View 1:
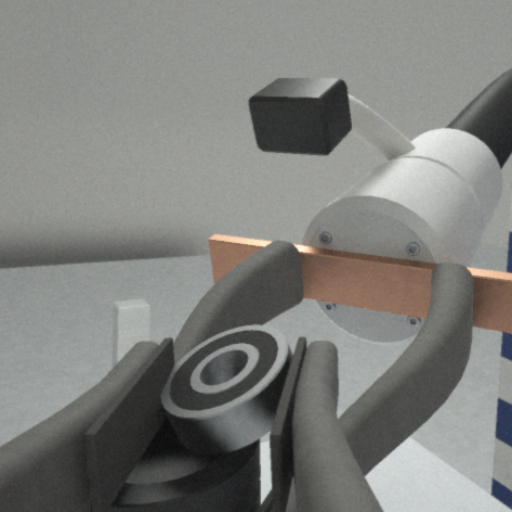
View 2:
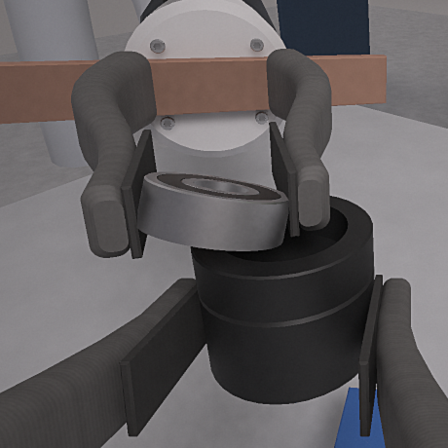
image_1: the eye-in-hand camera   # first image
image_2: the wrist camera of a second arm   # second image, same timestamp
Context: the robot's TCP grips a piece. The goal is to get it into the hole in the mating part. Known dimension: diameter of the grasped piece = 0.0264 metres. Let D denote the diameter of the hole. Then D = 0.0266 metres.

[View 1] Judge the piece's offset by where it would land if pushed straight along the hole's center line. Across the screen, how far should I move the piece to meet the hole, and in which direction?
15 mm to the left
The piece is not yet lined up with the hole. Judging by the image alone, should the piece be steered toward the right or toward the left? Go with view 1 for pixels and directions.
Toward the left
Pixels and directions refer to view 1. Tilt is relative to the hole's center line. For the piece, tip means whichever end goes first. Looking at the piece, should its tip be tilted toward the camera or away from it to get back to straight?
toward
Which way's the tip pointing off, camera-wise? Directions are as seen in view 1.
Away from the camera.
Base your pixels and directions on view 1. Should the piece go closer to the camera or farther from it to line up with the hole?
Closer
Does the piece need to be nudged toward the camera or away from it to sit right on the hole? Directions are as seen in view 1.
Toward it
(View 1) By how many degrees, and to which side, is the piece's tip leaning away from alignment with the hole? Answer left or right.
21 degrees, right
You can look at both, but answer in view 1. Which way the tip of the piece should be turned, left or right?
It should be turned to the left.
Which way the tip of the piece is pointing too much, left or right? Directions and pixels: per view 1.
It points too much to the right.
